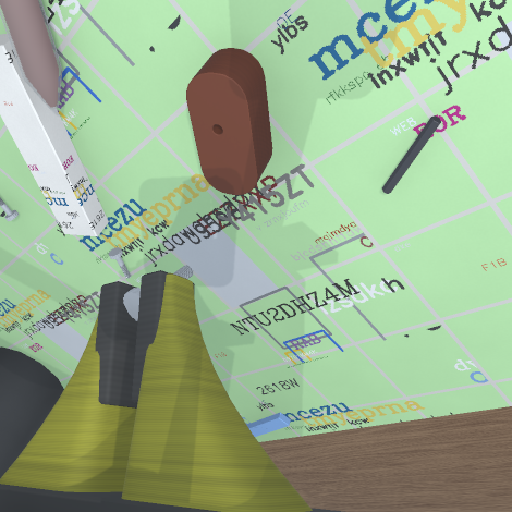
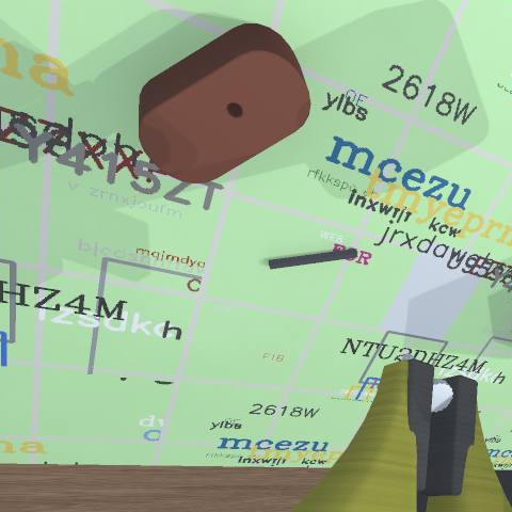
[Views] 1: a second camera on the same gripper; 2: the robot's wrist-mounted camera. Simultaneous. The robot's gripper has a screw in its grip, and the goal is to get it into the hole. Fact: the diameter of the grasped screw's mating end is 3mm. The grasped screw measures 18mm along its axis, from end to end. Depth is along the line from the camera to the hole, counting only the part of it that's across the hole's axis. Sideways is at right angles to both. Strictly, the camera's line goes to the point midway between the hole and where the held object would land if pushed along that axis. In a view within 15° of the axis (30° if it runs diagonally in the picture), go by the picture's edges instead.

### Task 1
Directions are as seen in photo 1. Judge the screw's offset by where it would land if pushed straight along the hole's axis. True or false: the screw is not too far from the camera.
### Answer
True
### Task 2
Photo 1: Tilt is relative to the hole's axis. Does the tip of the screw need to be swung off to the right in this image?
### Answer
No.
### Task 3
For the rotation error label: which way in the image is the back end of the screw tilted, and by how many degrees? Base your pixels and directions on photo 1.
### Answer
Left, 18°
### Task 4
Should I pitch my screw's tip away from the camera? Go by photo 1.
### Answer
No.
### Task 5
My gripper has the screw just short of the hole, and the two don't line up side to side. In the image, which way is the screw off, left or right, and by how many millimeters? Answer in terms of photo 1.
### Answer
Right, 14.2 mm
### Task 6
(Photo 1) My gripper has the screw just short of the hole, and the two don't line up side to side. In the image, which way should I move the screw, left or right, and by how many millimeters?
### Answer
Left, 14.2 mm
